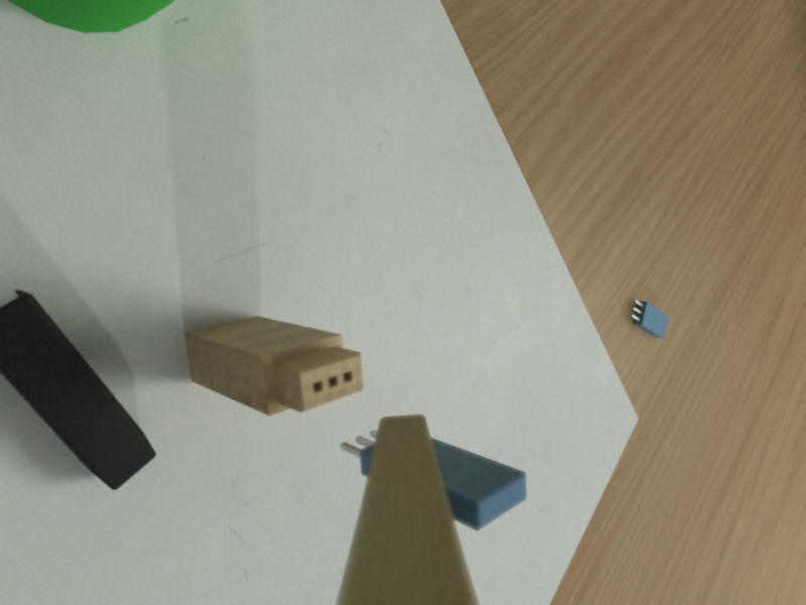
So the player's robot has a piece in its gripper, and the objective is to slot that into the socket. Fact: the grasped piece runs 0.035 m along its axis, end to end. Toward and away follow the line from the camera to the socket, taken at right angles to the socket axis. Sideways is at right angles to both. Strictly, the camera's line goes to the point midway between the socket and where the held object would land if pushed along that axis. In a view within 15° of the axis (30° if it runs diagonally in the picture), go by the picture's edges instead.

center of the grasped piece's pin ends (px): x=357, y=439
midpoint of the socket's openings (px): x=333, y=381
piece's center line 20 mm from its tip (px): x=433, y=471
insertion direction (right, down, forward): [-0.68, -0.09, 0.73]
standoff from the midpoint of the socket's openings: 4 mm
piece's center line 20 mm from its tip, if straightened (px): x=433, y=470
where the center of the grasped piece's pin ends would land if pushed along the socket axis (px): x=344, y=433
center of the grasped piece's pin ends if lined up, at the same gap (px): x=346, y=386

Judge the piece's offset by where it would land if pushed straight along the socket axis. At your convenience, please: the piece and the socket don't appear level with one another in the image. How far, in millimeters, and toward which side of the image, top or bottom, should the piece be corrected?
Toward the top, 8 mm

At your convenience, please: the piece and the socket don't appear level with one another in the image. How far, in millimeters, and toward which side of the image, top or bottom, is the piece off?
Toward the bottom, 8 mm

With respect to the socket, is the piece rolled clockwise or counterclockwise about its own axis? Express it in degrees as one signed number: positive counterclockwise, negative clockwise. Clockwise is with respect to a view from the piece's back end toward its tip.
0

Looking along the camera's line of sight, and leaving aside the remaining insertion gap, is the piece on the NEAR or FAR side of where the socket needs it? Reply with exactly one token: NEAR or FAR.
FAR

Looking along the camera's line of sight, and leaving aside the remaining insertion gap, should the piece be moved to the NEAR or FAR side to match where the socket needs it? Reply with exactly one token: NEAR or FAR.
NEAR
